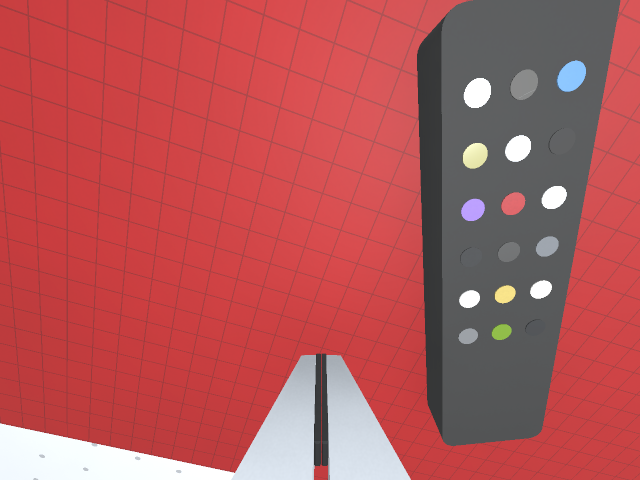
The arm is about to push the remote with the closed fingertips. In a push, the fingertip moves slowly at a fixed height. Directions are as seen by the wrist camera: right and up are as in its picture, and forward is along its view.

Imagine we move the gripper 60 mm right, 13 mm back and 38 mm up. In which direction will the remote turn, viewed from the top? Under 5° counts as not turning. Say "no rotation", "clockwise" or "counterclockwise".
no rotation

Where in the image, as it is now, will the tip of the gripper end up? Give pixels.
(486, 277)
